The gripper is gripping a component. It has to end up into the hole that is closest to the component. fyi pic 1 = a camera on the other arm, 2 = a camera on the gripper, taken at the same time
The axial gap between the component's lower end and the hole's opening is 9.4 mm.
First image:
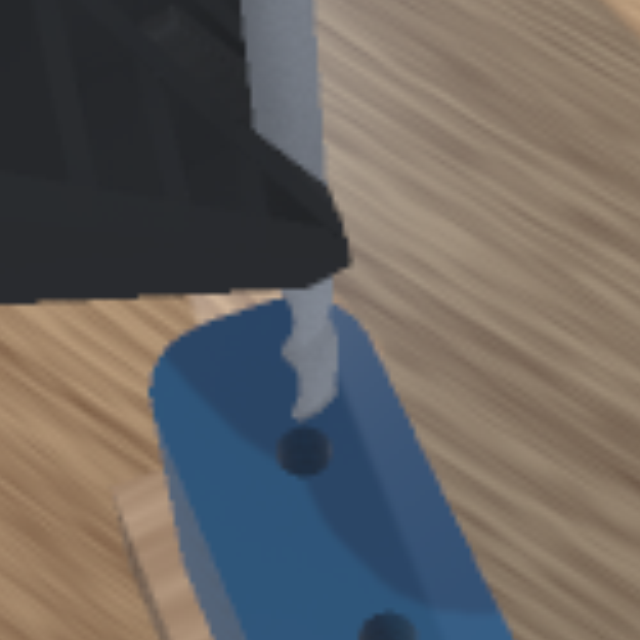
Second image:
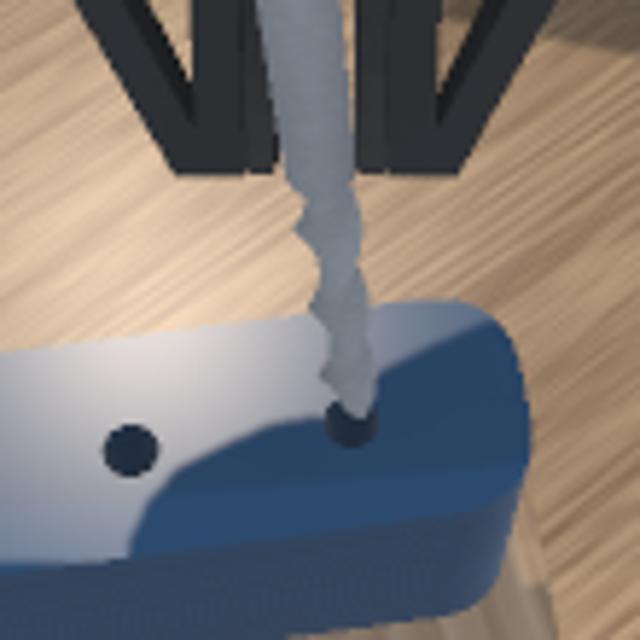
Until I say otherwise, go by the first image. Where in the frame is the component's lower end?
(314, 400)
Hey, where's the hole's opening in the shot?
(303, 451)
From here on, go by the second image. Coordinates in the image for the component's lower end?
(350, 395)
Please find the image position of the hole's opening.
(351, 421)
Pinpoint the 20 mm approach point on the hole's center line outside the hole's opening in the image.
(353, 328)
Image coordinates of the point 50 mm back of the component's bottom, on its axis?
(307, 70)
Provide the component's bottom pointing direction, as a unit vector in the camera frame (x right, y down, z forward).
[0.06, 0.39, 0.92]
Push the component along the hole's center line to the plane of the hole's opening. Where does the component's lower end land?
(349, 435)
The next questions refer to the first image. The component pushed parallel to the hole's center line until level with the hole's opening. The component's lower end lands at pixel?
(318, 450)
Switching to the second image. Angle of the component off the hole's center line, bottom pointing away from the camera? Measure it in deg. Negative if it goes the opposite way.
-1
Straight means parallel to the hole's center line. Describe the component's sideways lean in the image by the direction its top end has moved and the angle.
Left, 4°
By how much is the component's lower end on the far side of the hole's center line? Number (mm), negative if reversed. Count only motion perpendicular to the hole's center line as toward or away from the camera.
-1.4
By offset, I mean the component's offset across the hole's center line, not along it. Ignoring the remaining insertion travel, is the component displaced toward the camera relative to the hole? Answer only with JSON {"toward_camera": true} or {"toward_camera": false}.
{"toward_camera": true}
